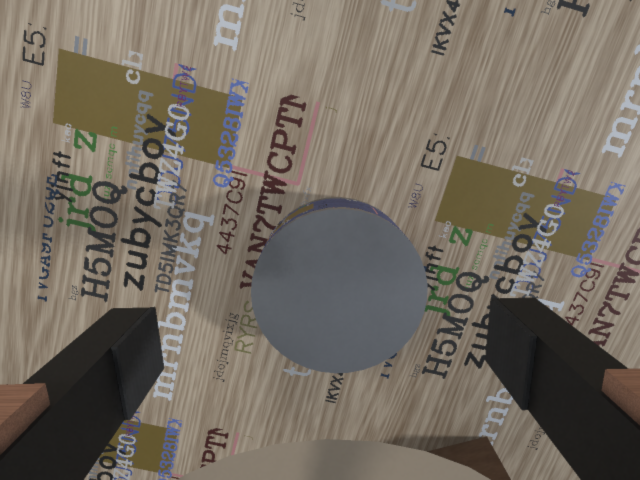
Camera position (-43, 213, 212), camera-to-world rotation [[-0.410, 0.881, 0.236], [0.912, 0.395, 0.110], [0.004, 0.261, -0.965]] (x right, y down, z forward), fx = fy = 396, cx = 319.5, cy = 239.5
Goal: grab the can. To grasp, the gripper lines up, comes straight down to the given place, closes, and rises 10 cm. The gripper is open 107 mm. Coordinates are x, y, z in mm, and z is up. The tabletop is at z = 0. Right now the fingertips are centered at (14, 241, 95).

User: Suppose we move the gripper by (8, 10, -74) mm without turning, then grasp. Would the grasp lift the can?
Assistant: Yes

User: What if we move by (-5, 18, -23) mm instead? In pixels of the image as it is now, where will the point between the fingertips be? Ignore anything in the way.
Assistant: (369, 311)
